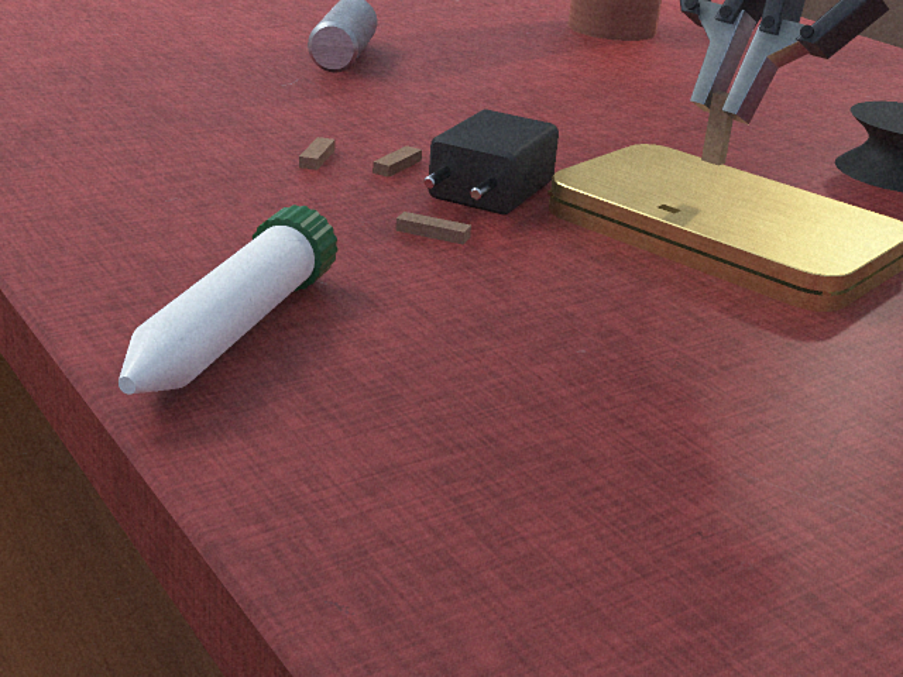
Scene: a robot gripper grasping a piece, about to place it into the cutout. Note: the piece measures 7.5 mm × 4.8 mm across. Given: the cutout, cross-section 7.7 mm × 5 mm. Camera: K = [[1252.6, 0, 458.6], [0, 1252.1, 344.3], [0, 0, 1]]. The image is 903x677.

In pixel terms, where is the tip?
(713, 161)

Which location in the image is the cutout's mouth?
(668, 208)

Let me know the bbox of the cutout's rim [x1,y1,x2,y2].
[656, 204, 681, 213]

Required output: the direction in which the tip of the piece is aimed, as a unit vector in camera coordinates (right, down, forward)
[-0.08, 0.88, 0.46]

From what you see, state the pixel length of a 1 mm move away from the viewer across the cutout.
1.0

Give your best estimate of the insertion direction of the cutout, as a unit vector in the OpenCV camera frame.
[-0.08, 0.88, 0.46]

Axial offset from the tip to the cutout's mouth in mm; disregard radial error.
12.0 mm

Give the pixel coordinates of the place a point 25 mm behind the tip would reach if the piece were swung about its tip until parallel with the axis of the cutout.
(724, 96)

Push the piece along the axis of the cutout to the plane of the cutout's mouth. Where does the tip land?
(707, 191)

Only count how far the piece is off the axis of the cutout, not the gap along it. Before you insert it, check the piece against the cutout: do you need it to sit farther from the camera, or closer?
Closer

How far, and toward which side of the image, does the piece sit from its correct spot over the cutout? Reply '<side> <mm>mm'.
right 12.9mm

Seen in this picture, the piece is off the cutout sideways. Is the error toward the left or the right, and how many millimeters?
Toward the right, 12.9 mm

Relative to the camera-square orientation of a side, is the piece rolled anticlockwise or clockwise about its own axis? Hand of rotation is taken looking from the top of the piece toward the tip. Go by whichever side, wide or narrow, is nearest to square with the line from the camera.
clockwise

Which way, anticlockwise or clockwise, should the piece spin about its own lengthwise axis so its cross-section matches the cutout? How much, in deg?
Can't tell exactly from this view: probably between 9° clockwise and 24° anticlockwise. A closer look or another angle would help.

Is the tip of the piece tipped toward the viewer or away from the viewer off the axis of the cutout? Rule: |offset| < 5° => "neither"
neither

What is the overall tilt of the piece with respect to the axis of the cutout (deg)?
0°
